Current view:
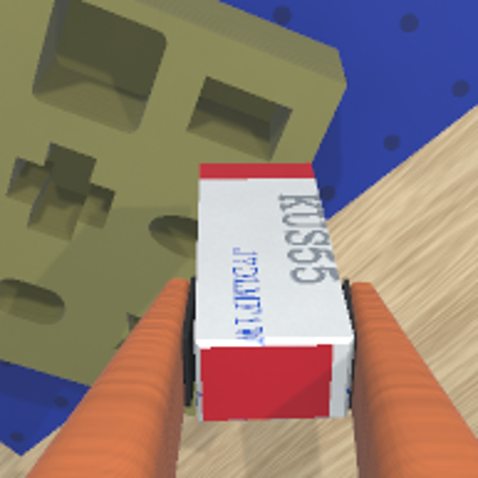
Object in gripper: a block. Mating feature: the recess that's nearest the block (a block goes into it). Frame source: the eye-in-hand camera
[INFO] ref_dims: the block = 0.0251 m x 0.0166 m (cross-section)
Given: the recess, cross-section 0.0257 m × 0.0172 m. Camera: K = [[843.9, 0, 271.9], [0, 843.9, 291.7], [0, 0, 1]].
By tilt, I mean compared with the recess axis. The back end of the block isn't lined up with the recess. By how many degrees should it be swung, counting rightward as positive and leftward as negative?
-3°

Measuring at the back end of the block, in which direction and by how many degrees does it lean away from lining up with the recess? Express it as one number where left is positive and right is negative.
-3°

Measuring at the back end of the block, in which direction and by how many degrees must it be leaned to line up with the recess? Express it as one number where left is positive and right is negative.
+3°

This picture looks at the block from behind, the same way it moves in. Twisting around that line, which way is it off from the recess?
Counterclockwise.

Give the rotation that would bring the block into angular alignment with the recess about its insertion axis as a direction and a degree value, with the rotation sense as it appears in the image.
clockwise 21 deg

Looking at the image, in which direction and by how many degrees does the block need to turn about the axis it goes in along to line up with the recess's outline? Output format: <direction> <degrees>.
clockwise 21

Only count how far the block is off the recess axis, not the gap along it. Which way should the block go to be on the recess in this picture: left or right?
left
